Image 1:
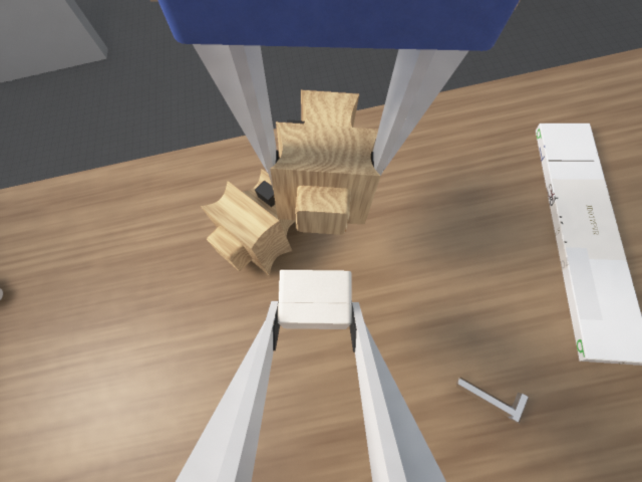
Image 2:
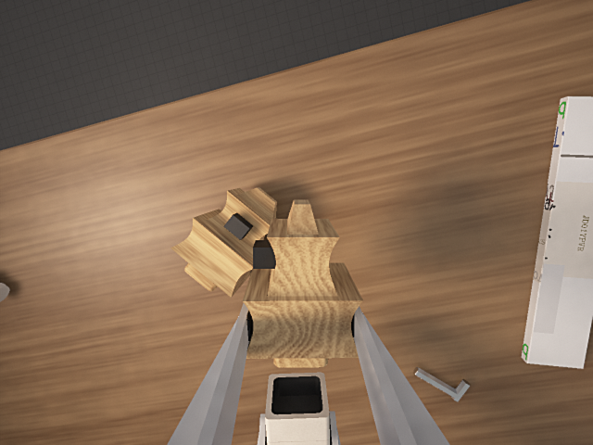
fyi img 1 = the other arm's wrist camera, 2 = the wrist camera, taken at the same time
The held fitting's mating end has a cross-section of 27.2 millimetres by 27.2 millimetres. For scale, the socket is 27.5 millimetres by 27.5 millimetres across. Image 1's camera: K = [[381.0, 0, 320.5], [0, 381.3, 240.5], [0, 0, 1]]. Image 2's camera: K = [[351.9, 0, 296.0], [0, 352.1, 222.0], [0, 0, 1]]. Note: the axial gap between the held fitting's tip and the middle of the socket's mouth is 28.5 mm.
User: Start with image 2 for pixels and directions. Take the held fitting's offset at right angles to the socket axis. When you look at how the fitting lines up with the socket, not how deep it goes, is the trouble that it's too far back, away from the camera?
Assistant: No
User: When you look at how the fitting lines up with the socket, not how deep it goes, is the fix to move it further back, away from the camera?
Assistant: Yes
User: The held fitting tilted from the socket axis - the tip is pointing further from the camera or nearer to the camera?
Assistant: Nearer
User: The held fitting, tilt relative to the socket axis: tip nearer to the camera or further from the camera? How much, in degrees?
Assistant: 5.4° nearer
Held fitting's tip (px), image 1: (321, 223)
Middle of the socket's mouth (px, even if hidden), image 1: (315, 277)
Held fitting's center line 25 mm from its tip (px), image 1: (324, 182)
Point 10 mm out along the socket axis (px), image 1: (315, 258)
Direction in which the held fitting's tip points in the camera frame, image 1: [-0.05, 0.92, -0.39]
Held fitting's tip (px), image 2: (300, 352)
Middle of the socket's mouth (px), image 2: (296, 394)
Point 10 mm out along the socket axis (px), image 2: (296, 379)
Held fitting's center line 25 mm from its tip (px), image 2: (300, 308)
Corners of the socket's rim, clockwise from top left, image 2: (273, 377), (319, 375), (323, 412), (270, 414)
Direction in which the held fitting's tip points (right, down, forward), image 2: [-0.01, 0.98, 0.19]
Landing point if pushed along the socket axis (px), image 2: (301, 396)
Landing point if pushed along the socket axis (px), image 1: (321, 277)
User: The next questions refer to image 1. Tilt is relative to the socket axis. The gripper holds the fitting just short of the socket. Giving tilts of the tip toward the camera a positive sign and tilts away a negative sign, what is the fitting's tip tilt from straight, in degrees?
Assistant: +5.5°
